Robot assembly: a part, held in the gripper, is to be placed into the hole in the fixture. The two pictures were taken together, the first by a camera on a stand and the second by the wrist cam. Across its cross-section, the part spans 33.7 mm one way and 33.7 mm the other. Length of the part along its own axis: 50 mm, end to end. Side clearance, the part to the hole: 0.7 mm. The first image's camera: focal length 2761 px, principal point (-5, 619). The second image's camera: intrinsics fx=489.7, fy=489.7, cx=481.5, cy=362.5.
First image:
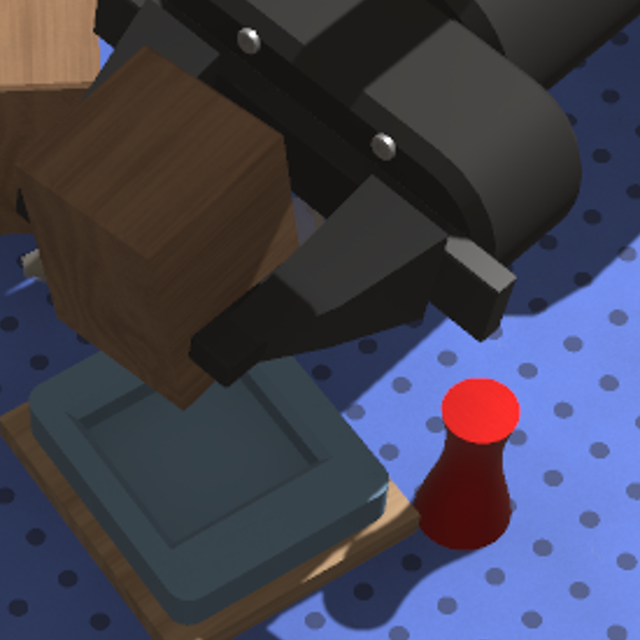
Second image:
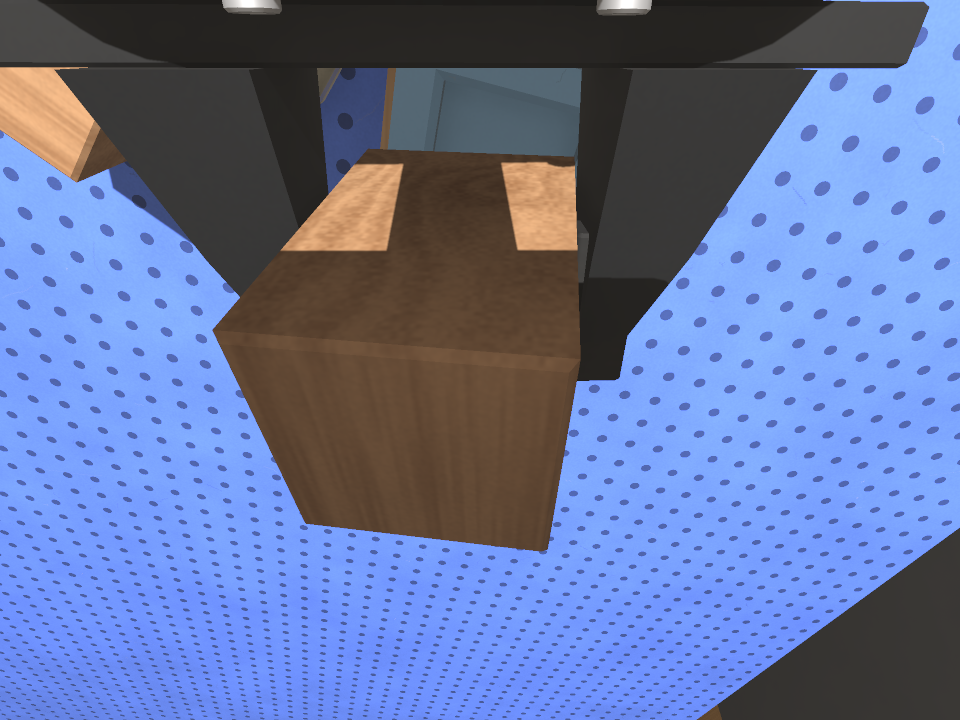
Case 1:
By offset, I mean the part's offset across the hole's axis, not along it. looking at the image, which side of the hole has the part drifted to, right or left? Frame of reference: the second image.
left

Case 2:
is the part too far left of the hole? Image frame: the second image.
yes

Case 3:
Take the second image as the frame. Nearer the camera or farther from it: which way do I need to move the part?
Nearer the camera.

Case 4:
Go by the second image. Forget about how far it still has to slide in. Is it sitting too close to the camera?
No

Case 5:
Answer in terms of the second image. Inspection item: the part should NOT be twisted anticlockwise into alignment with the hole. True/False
True

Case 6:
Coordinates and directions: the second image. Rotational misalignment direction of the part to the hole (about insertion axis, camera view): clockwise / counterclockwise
counterclockwise

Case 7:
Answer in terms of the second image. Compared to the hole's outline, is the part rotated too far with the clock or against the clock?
against

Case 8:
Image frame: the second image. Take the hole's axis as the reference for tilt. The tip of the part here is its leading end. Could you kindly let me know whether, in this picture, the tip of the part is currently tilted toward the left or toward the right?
The tip is tilted toward the right.

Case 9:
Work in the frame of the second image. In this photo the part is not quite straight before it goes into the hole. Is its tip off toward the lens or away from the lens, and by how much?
Toward the lens, 6°
